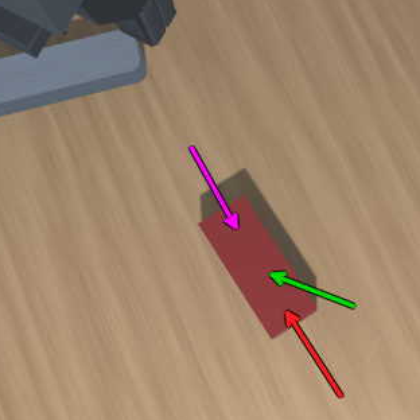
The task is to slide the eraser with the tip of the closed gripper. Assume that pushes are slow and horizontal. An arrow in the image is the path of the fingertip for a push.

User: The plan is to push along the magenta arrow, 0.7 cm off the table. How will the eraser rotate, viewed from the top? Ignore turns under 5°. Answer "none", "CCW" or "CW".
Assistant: none
